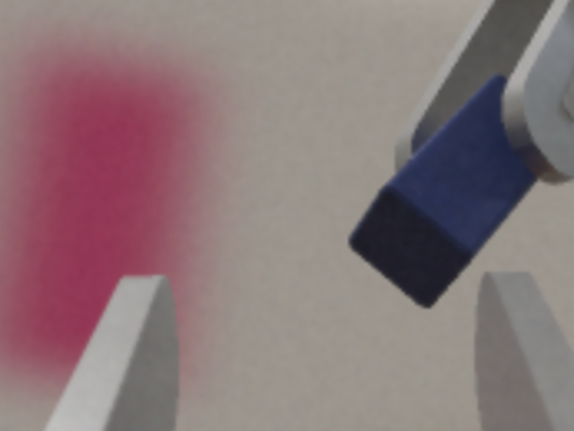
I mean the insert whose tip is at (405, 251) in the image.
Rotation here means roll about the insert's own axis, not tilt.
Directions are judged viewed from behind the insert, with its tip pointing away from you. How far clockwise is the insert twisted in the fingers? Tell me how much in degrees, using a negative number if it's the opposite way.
23.8
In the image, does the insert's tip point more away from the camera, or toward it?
Toward
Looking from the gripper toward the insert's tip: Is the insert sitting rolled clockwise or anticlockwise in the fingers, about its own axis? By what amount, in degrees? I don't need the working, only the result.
23.8° clockwise
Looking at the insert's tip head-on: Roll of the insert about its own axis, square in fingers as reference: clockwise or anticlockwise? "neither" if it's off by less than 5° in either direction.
Anticlockwise
